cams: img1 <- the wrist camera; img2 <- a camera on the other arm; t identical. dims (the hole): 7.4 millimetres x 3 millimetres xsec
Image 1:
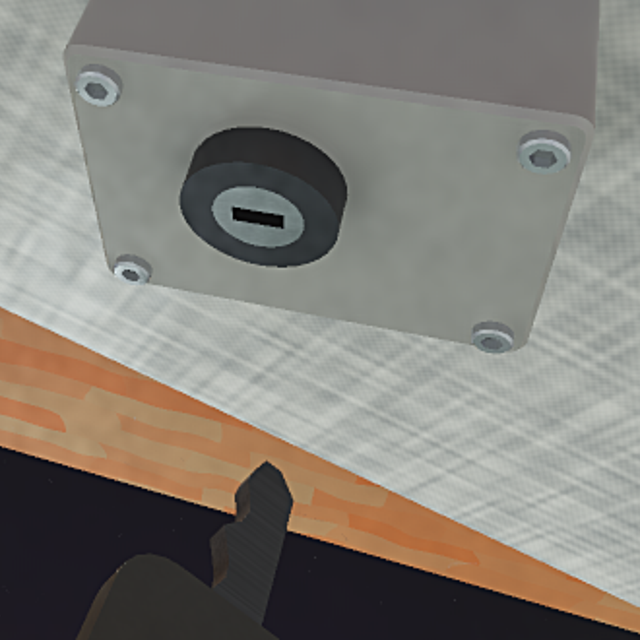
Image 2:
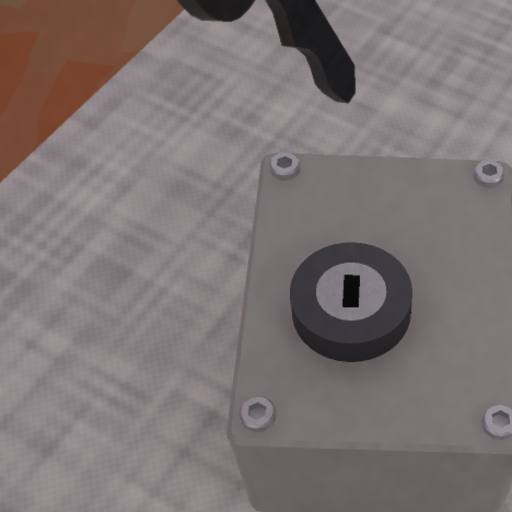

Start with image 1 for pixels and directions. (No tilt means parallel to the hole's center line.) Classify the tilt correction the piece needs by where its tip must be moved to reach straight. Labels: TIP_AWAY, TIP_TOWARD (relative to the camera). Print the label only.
TIP_TOWARD
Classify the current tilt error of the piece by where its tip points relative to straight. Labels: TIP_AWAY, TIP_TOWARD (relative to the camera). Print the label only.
TIP_AWAY
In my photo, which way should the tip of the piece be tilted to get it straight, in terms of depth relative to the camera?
Toward the camera
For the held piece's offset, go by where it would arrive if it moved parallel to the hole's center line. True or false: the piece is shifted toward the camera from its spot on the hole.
True
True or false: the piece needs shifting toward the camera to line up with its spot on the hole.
False
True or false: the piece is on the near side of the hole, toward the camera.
True
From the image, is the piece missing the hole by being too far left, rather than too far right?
No
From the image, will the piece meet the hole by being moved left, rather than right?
Yes
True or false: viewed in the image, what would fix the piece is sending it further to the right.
False
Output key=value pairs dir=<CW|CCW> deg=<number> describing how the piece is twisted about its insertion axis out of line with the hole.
dir=CW deg=31
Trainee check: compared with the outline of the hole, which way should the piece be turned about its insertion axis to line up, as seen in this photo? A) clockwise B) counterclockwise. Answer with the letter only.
B
